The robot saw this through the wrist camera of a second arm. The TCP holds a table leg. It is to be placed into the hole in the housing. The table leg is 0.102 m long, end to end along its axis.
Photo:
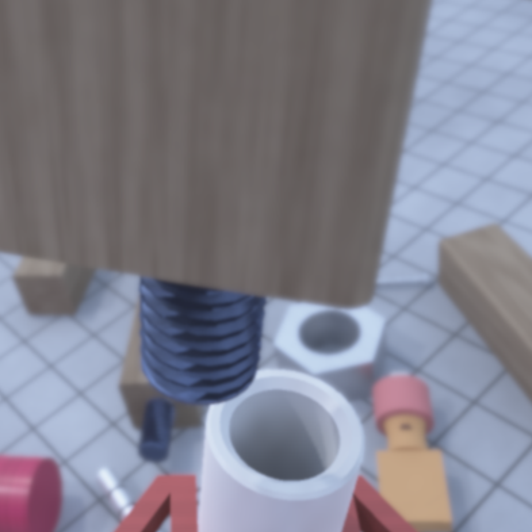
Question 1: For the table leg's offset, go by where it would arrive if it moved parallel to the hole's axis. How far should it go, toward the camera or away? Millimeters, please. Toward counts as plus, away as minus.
-3.0 mm
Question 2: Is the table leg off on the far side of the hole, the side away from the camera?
No
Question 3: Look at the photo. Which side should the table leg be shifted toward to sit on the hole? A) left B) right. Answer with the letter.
B
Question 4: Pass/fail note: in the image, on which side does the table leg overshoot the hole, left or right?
Left
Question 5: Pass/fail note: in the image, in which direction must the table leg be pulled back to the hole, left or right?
Right
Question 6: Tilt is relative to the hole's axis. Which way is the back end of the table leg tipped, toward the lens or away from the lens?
Away from the lens
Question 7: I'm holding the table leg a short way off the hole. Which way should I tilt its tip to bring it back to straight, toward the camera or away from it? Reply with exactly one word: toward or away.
away
